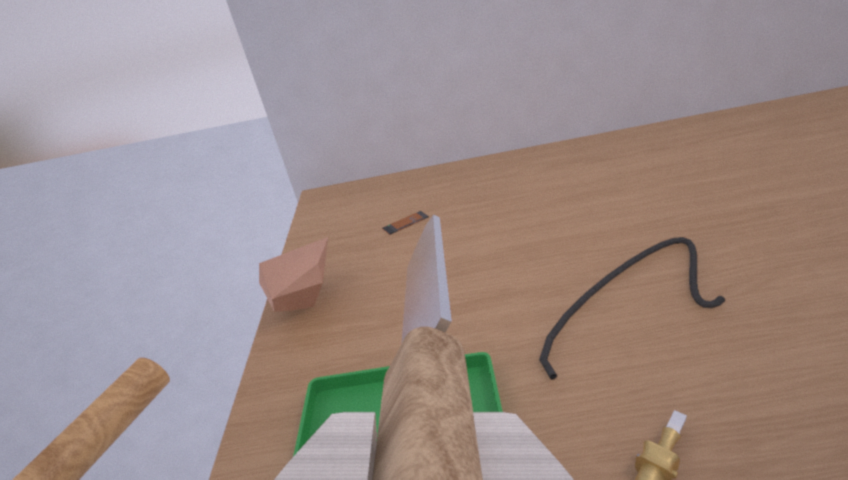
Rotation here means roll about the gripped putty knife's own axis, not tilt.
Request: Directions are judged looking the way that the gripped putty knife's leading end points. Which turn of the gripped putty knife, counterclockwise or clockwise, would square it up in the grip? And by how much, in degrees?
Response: 25° counterclockwise
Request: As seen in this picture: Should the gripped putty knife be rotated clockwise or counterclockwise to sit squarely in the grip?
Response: Counterclockwise
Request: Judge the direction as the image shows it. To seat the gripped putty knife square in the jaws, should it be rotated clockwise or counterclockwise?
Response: Counterclockwise
